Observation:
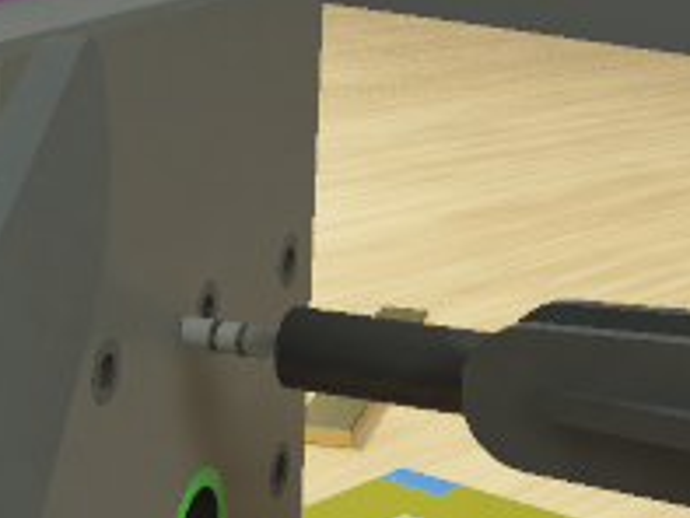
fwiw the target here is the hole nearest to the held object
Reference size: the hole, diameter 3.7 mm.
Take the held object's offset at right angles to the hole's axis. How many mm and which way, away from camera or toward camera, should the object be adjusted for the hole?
7.1 mm away from the camera.

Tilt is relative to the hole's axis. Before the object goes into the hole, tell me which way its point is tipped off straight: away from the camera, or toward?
Away

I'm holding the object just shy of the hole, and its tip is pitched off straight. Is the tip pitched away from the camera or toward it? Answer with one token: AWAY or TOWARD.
AWAY

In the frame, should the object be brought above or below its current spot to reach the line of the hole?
Above

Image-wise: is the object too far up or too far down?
Too far down

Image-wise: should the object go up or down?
Up
